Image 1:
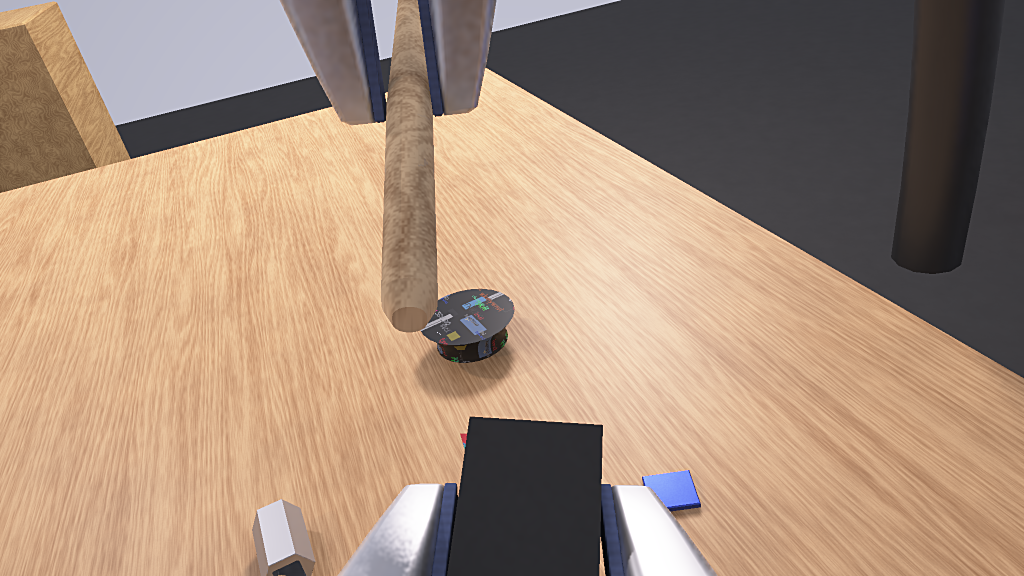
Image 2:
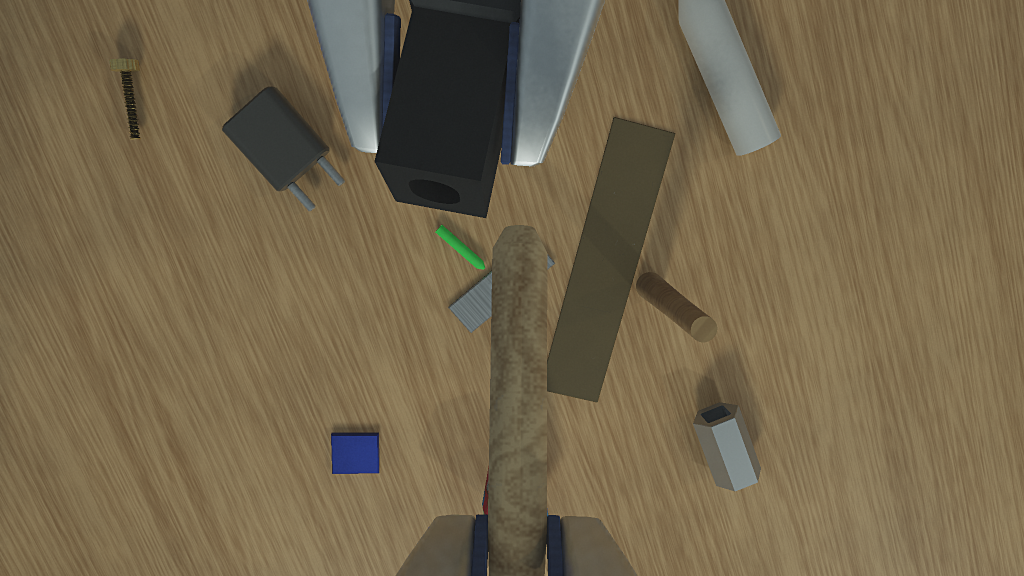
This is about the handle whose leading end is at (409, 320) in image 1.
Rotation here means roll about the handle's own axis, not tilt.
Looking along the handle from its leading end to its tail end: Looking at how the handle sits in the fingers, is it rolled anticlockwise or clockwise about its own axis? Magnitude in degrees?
10 degrees clockwise
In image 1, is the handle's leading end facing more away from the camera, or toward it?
toward
